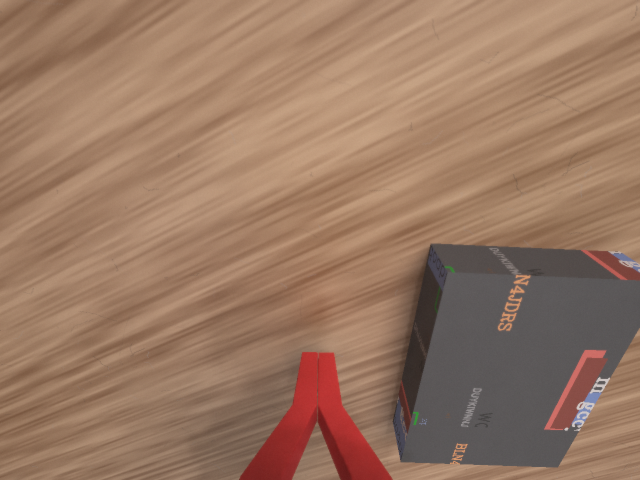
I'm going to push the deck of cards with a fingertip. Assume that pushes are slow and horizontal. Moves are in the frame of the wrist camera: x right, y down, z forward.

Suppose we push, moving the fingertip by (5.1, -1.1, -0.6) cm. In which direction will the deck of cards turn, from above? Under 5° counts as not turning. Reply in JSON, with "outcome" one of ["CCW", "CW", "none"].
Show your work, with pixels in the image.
The push goes from (317, 361) to (456, 337).
In the image, it goes mostly right.
The center of mass is at (500, 366).
The push's line passes above the center of mass.
Pushing right, above the center of mass, turns it clockwise.
Answer: {"outcome": "CW"}

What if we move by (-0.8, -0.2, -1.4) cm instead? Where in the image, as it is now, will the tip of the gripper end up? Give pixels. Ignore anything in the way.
(295, 368)
